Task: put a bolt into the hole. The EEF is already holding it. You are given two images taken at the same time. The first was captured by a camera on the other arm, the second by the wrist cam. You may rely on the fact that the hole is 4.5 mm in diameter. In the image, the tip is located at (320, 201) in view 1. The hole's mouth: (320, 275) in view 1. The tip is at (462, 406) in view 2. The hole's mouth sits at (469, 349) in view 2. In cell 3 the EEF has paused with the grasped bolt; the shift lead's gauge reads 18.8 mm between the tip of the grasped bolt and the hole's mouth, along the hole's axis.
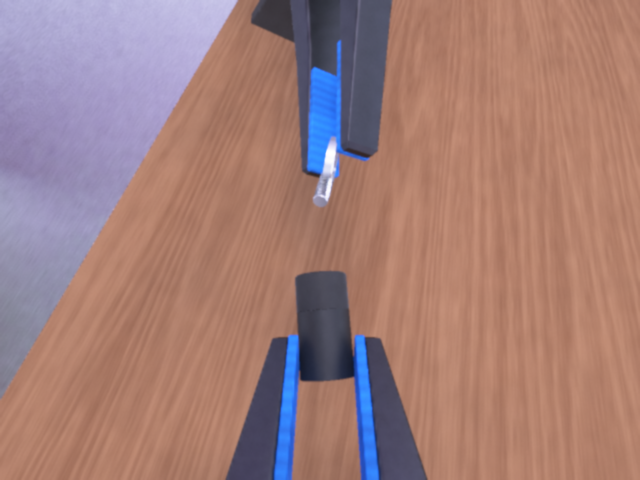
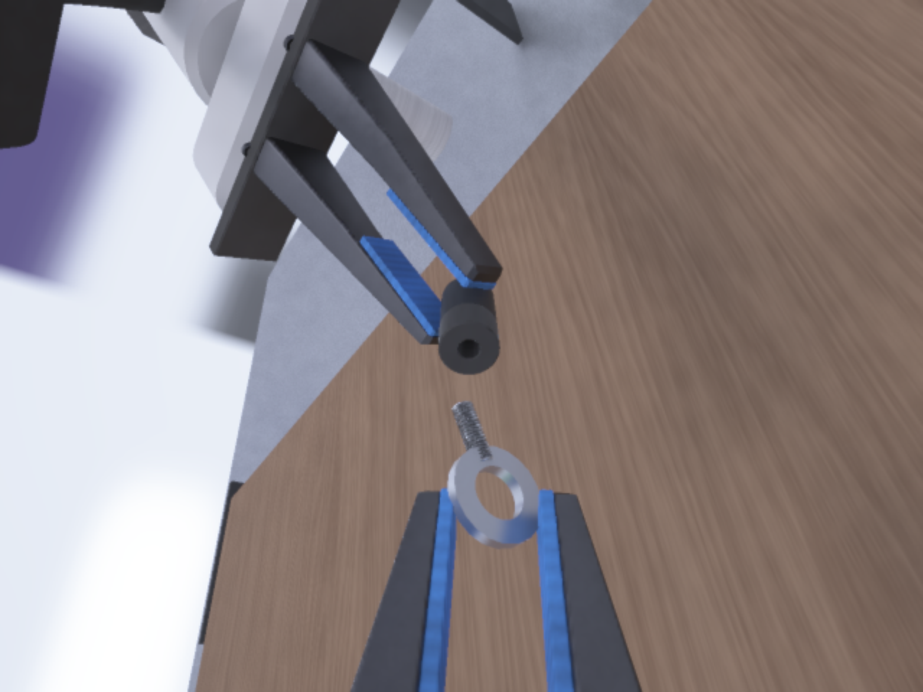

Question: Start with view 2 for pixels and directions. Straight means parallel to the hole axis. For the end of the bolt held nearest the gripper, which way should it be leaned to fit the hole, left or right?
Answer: left

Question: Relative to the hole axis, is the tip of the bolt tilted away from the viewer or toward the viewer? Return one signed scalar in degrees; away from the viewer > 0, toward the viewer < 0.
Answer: -30

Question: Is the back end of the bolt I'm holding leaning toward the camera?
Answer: No.

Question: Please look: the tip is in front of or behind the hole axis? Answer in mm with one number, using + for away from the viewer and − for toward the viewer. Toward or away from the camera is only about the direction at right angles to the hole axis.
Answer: +0.6
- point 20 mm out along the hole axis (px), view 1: (315, 198)
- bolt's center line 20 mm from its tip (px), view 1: (332, 159)
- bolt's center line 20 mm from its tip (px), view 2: (503, 516)
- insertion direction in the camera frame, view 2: [-0.01, -0.46, 0.89]
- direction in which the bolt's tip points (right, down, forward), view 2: [-0.33, -0.80, 0.51]
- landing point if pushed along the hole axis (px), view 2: (461, 352)
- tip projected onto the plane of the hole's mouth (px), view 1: (325, 274)
